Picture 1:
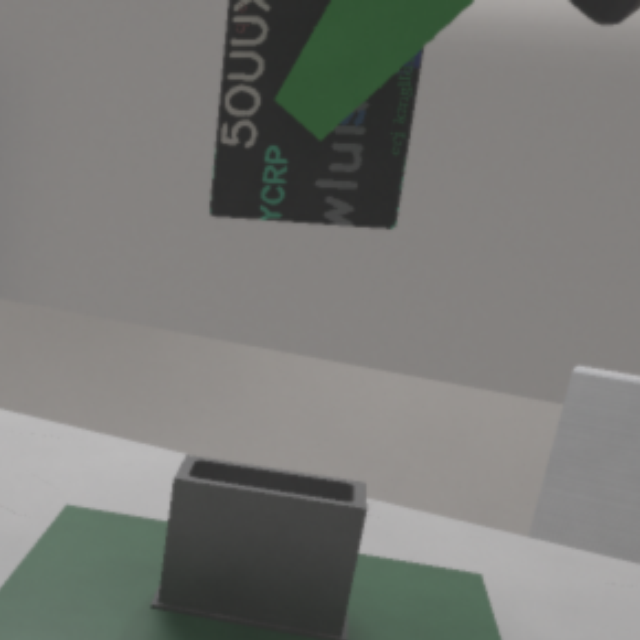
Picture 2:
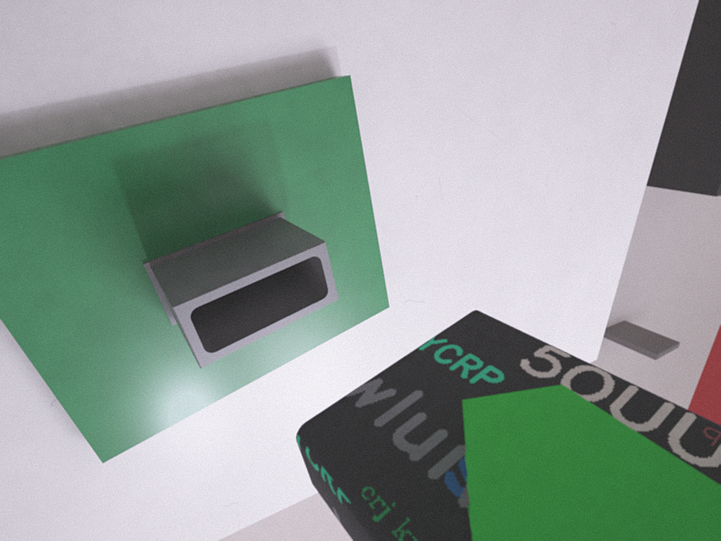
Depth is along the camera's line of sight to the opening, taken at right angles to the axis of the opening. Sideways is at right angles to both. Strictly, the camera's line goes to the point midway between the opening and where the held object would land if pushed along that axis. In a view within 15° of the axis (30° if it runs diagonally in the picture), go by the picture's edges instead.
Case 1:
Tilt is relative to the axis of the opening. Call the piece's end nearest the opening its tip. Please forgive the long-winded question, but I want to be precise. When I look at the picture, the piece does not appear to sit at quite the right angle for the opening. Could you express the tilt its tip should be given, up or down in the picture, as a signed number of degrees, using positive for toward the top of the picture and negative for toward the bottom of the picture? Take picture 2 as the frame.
+2°
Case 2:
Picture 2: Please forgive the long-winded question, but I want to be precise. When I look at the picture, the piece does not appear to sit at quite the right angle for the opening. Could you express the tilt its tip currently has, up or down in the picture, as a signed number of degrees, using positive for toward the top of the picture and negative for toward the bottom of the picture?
-2°
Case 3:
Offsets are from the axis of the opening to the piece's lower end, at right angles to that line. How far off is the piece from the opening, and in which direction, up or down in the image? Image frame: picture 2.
8.1 mm up
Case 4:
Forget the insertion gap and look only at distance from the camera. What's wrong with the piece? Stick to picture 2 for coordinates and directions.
Too close to the camera.
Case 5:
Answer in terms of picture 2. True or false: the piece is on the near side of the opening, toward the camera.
True
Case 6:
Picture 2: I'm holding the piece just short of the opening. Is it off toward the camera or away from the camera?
It's off toward the camera.
